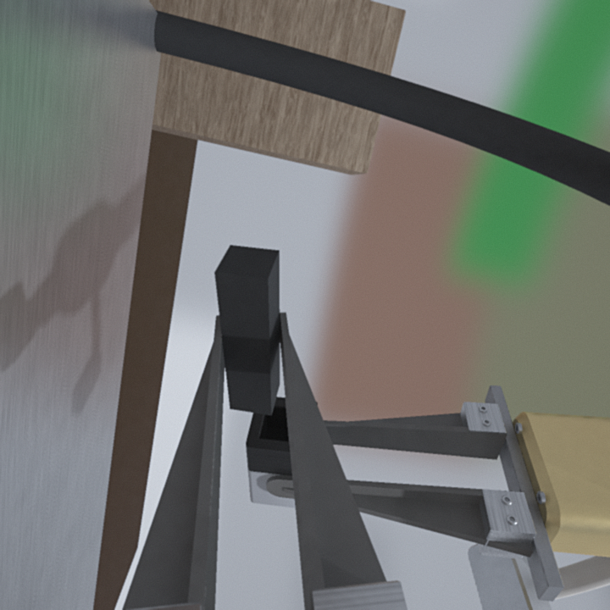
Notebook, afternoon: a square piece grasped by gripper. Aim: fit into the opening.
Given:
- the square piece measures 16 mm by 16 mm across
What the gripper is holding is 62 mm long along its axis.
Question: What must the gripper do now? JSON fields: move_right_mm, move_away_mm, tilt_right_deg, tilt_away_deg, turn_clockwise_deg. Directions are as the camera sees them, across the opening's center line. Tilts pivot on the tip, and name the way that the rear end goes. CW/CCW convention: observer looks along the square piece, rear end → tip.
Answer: {"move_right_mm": 11.0, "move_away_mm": 7.4, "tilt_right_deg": 0, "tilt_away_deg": 0, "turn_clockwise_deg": -3}
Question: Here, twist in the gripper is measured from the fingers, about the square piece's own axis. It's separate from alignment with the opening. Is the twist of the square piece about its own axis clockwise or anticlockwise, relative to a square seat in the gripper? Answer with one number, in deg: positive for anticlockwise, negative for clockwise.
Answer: -15
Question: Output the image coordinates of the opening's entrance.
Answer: [283, 422]
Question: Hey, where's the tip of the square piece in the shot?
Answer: [255, 396]
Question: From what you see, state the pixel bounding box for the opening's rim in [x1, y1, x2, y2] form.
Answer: [258, 404, 306, 442]
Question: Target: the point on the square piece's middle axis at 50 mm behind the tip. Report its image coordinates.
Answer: [249, 291]
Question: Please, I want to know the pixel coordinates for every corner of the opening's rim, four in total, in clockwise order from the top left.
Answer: [266, 404], [306, 408], [301, 442], [258, 437]
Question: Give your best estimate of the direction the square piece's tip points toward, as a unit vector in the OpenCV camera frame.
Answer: [-0.03, 0.79, 0.62]
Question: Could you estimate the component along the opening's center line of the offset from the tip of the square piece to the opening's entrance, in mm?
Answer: 27 mm
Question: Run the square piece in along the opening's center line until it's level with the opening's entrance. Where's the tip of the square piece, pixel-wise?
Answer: [258, 438]
